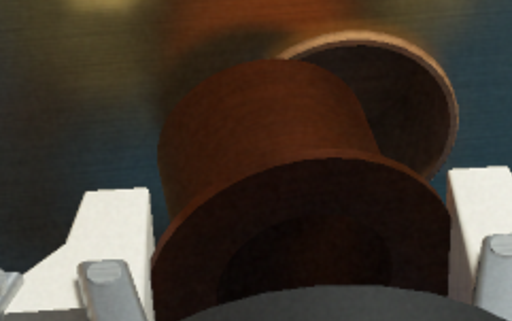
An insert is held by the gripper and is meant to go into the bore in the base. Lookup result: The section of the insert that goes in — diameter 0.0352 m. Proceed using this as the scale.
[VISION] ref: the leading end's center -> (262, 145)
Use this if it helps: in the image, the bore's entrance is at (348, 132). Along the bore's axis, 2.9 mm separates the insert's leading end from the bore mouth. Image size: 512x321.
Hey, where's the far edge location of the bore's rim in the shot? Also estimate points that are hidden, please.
(362, 211)
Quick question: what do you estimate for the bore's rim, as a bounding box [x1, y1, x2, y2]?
[243, 45, 449, 214]
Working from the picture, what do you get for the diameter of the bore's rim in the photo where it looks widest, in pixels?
209
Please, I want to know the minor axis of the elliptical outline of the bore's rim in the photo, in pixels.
165
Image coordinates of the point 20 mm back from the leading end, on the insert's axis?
(287, 223)
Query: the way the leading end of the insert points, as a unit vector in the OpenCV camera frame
[-0.27, -0.56, 0.78]
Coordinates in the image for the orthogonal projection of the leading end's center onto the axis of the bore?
(350, 142)
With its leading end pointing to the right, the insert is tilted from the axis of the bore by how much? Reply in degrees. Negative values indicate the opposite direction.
-5
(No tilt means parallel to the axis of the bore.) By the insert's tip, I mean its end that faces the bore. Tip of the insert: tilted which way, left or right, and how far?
5° to the left
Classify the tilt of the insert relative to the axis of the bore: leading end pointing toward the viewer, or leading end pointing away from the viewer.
Toward
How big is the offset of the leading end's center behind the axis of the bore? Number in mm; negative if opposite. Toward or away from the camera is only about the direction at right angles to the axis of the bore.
-3.2
